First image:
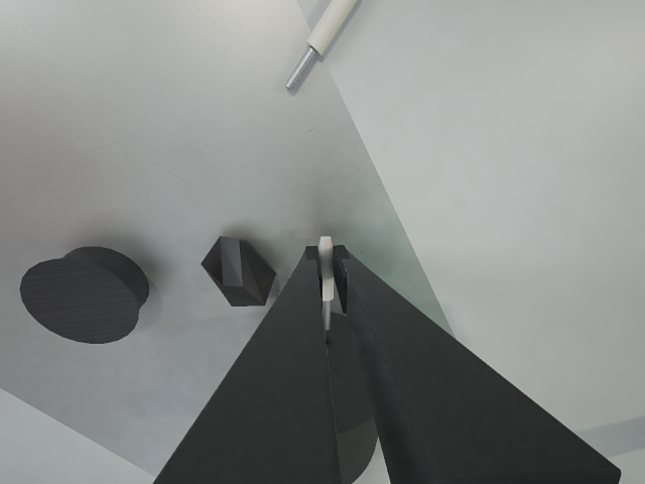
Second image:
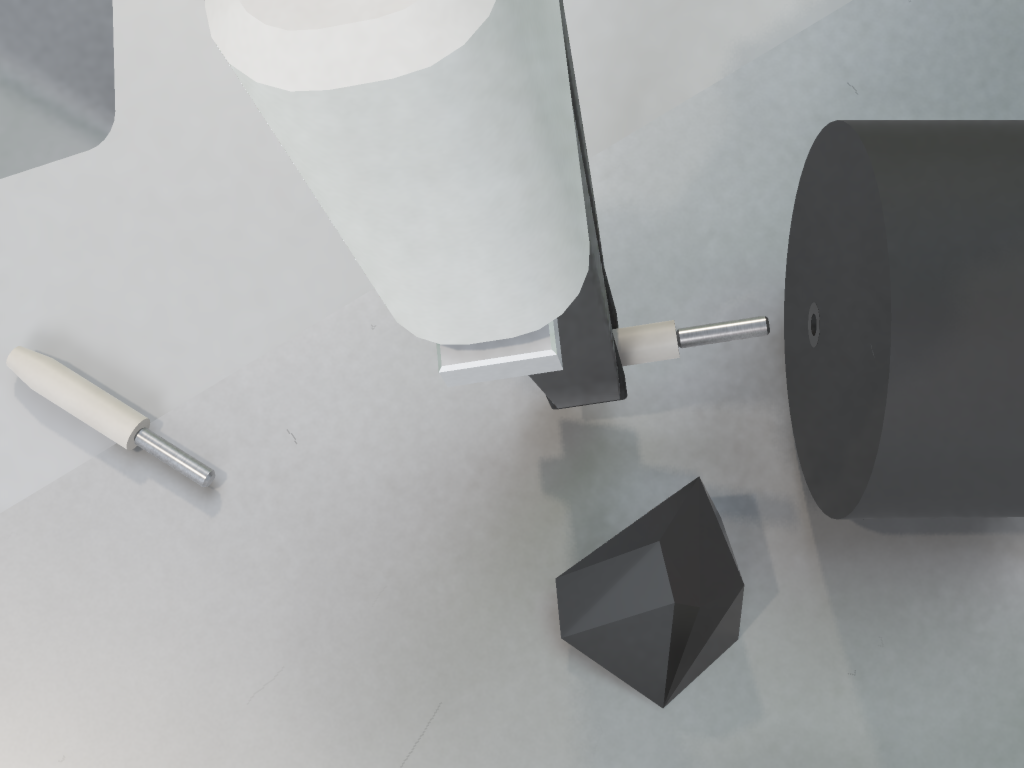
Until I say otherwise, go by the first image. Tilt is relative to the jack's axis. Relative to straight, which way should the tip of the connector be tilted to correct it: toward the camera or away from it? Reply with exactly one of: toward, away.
away
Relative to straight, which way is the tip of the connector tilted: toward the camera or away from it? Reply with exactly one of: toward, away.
toward
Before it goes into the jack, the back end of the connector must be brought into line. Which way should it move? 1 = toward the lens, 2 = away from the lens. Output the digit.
1
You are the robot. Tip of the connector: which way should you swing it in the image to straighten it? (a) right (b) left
b
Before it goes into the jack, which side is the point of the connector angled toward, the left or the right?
It's angled toward the right.
